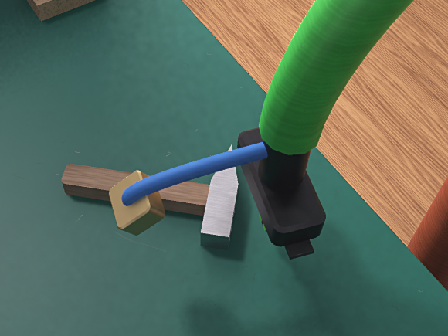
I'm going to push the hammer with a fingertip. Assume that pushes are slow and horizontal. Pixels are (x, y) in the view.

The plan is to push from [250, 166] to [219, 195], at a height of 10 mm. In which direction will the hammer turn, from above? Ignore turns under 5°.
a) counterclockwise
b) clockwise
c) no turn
a
